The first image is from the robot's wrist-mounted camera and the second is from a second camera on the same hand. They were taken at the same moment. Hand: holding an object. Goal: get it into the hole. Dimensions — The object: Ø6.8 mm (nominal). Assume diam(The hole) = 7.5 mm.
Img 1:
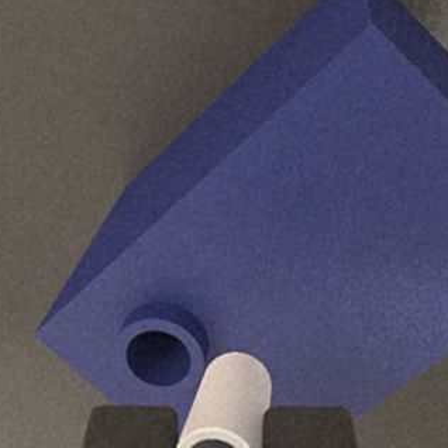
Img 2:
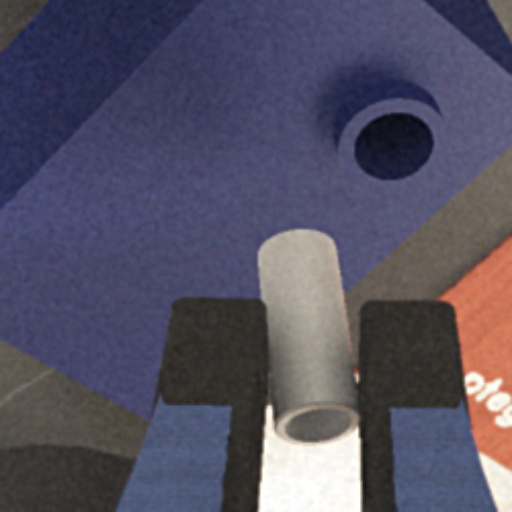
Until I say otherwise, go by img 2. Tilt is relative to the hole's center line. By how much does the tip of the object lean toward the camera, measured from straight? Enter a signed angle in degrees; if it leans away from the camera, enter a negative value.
15°
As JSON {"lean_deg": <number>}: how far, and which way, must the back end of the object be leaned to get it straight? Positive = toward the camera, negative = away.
{"lean_deg": 15}
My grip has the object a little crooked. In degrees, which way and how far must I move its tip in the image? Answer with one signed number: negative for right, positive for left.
3°
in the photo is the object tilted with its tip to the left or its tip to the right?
right
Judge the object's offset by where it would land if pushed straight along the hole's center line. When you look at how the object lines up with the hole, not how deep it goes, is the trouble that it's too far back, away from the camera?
Yes
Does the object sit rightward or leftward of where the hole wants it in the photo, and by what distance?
Leftward, 10.6 mm
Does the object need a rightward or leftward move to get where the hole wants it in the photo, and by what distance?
Rightward, 10.6 mm
